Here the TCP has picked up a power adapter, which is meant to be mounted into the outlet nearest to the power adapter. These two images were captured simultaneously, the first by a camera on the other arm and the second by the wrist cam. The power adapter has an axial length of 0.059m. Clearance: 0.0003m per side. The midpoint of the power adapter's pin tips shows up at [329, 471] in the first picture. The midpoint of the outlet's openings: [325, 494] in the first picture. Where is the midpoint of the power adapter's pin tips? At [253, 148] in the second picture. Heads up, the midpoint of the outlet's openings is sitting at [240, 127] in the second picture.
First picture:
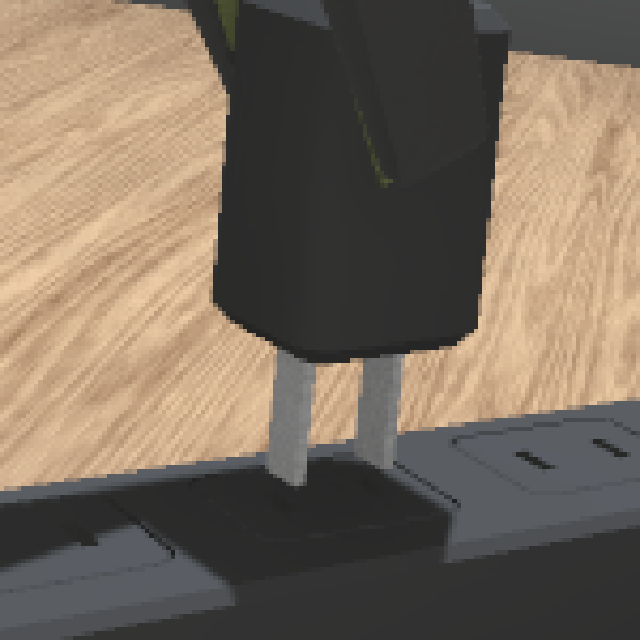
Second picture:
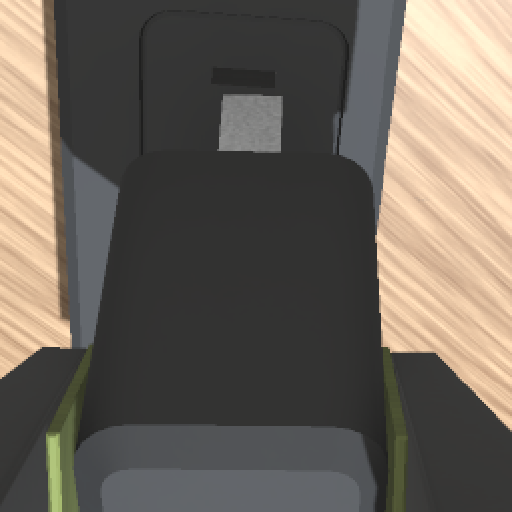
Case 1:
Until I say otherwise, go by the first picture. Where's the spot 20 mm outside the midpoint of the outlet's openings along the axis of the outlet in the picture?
[341, 336]
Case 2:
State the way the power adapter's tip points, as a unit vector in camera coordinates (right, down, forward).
[-0.12, 0.98, 0.17]
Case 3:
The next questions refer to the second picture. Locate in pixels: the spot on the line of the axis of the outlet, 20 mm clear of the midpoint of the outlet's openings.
[233, 236]
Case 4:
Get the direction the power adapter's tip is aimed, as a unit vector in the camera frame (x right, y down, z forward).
[-0.02, -0.68, 0.74]
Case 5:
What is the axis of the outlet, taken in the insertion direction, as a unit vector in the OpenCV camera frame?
[-0.02, -0.68, 0.74]
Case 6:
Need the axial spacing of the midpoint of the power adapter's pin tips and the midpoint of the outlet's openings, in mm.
2.3 mm
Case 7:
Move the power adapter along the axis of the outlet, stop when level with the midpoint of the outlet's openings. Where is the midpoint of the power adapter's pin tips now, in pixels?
[253, 137]
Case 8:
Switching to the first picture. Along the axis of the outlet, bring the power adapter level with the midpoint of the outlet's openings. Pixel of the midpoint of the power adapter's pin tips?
[327, 488]
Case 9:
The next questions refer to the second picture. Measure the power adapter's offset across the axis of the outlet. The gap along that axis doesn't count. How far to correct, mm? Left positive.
1.5 mm
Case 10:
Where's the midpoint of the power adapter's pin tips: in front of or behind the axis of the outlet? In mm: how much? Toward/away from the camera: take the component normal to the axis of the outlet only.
Behind, 1.2 mm
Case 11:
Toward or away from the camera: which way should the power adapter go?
Toward the camera
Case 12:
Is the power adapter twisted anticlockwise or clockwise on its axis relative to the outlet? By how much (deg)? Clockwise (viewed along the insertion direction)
Anticlockwise, 3°
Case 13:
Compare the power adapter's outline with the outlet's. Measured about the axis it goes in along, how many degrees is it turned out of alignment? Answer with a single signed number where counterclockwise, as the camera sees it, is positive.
+3 degrees
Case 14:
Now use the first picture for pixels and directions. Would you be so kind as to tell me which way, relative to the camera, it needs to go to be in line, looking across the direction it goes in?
Toward the camera
